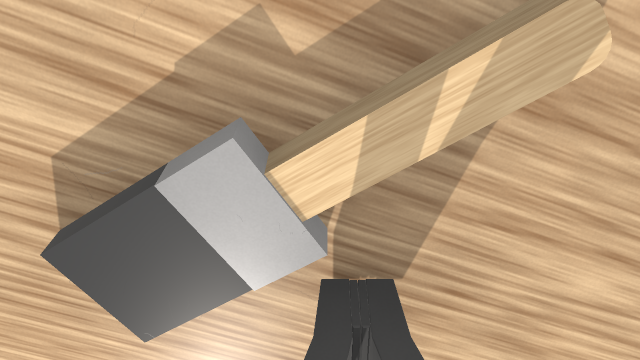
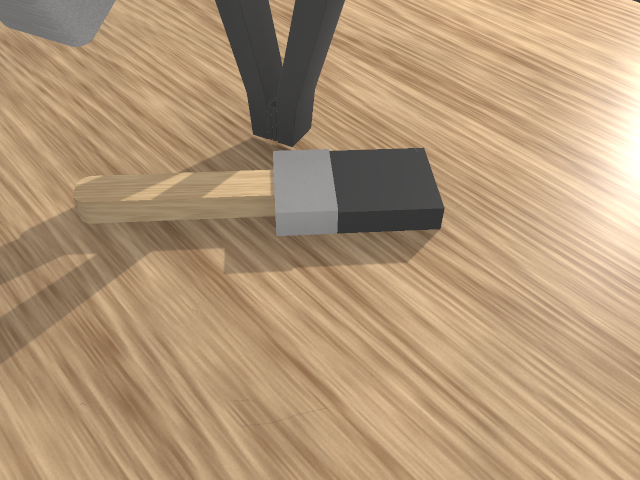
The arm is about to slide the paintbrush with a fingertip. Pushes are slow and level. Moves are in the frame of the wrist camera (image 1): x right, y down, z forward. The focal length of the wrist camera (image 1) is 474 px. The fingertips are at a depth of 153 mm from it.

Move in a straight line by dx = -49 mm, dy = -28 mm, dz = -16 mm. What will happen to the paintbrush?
It slides, and turns clockwise by about 25° (seen from above).
